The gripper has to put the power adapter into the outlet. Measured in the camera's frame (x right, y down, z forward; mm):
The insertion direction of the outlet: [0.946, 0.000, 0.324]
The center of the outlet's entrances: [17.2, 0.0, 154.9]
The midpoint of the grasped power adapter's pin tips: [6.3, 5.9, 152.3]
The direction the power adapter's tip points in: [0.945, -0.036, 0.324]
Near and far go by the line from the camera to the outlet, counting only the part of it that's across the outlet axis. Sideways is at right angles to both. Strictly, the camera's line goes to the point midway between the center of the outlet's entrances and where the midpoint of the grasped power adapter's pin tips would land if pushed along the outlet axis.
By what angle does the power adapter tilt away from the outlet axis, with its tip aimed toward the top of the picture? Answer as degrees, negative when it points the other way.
2

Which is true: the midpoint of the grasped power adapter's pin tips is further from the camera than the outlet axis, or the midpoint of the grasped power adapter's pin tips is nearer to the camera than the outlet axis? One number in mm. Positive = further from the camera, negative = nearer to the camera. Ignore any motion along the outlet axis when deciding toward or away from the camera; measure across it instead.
1.3

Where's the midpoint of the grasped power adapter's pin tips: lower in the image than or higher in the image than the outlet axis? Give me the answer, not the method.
lower
